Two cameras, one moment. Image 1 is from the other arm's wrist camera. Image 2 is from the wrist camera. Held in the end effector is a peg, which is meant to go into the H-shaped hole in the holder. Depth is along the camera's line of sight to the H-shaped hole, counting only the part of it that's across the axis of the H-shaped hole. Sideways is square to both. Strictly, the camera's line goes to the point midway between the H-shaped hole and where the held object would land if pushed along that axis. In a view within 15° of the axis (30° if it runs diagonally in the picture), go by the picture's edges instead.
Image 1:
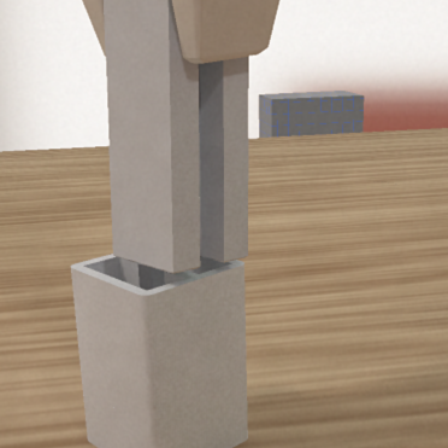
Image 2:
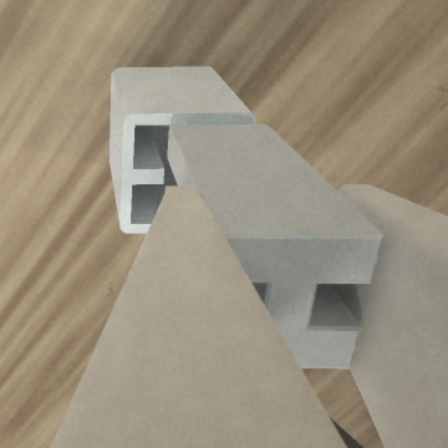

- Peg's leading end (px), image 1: (180, 257)
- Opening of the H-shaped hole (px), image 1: (157, 264)
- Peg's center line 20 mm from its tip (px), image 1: (178, 138)
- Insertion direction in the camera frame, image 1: [0.03, 0.95, 0.31]
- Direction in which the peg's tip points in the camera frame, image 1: [0.00, 0.97, 0.24]
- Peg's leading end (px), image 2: (213, 171)
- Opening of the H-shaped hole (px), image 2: (184, 176)
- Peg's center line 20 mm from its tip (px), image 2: (236, 213)
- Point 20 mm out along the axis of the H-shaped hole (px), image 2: (206, 226)
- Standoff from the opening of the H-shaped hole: 2 mm
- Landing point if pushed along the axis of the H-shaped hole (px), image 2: (211, 167)
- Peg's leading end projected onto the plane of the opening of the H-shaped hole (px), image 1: (180, 268)
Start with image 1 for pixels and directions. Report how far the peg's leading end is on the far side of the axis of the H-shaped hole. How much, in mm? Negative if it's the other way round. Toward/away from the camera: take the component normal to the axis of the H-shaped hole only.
-3
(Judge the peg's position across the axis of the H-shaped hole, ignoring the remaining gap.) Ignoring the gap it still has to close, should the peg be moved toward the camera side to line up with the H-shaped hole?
No
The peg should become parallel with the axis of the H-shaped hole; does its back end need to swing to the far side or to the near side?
Near side
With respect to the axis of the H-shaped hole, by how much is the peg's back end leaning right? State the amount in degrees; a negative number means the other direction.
+2
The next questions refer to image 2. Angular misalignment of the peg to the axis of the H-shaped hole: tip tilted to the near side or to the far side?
Far side
